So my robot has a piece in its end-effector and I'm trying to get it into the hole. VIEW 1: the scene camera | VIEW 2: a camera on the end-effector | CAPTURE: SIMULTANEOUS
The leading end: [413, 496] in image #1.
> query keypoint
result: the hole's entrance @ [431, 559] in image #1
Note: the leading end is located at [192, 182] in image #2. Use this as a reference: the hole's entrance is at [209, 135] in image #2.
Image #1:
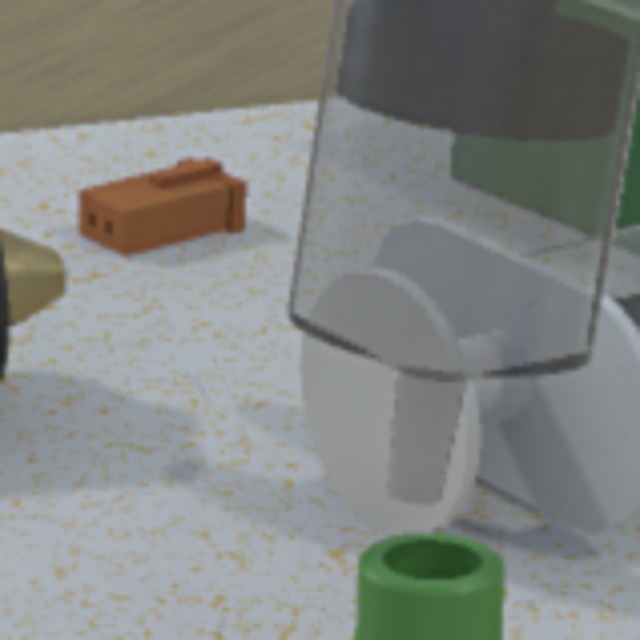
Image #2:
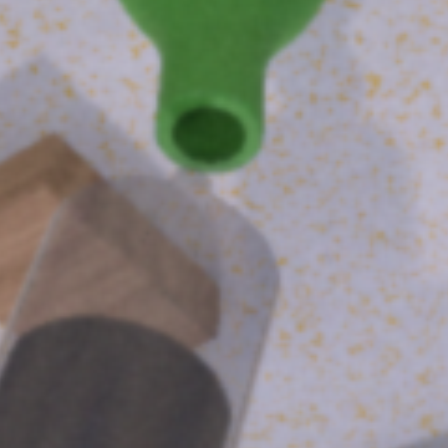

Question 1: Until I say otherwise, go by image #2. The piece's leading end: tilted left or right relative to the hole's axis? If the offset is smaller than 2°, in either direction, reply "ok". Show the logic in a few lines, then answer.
Leading end at [192, 182]
30 mm back along its center line: [115, 404]
If it were straight, that would be at [175, 412]
The difference has a component of 60.1 px left
At about 11.65 px/mm, that's 60.1 / 11.65 = 5.2 mm
Its rear end leans asin(5.2 / 30) = 10° that way, so its leading end points right
Final answer: right
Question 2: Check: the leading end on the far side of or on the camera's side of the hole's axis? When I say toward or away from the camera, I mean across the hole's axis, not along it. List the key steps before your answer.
Image #2: leading end at [192, 182], hole at [209, 135]
Image #1: leading end at [413, 496], hole at [431, 559]
Let g be the gap along the axis, d the offset away from image #2's camera, and s the offset to the right in image #2
s ≈ -1.3 mm
In image #2 it looks 4.7 mm out along the axis: 0.65 g + 0.76 d = 4.7
In image #1 it looks 4.6 mm out along the axis: 0.91 g + 0.25 d - 0.32 s = 4.6
Solving: g = 3.8 mm, d = 2.9 mm
Final answer: far side
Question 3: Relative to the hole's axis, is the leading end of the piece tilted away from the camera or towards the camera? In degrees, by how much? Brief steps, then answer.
If it were straight, the piece would be seen about 42° from end-on
It's seen about 42° from end-on
Its rear end leans 42 - 42 = 0°
Final answer: 0°
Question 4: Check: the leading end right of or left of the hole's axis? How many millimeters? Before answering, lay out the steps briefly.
Leading end at [192, 182], hole at [209, 135]
Gap along the axis ≈ 3.8 mm
Pushed straight in, it lands at [194, 157]
Its miss has a component of 13.1 px left
Scale that way ≈ 10.13 px/mm
Offset = 13.1 / 10.13 = 1.3 mm
Final answer: 1.3 mm left
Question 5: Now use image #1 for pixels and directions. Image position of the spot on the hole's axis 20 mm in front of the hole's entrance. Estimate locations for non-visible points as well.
[443, 306]
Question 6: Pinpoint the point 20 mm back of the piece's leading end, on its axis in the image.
[455, 234]
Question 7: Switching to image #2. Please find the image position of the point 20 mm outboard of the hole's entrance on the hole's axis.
[199, 277]
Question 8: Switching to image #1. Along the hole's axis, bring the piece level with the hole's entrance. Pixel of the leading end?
[411, 543]
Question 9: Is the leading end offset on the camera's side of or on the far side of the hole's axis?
far side
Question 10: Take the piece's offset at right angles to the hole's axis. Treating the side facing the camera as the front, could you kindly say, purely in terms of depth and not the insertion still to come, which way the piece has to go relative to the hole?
Toward the front
